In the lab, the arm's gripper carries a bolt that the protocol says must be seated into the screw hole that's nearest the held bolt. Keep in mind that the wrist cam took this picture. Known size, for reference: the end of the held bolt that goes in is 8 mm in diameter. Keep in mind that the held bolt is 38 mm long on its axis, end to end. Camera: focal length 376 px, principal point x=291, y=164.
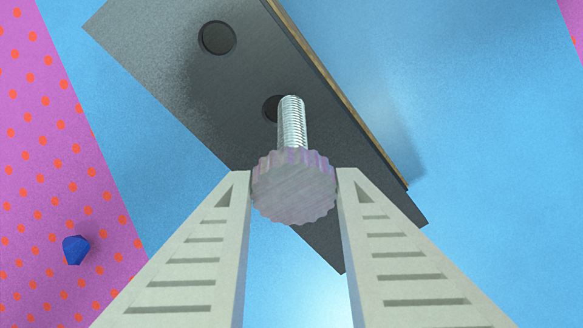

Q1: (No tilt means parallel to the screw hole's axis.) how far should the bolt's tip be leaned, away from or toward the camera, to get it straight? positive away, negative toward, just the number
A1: +9°

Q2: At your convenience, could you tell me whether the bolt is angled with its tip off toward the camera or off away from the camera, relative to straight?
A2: Toward

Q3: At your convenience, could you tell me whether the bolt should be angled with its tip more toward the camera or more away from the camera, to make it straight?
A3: Away

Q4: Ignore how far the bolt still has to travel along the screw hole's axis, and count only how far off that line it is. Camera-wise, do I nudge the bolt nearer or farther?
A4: farther

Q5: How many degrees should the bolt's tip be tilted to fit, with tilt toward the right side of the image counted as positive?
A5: -5°

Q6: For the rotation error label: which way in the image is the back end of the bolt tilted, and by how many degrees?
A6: Left, 5°

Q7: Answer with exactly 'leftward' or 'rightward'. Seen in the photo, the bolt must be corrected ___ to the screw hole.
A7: leftward

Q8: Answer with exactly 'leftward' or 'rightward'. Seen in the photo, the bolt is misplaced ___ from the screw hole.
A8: rightward
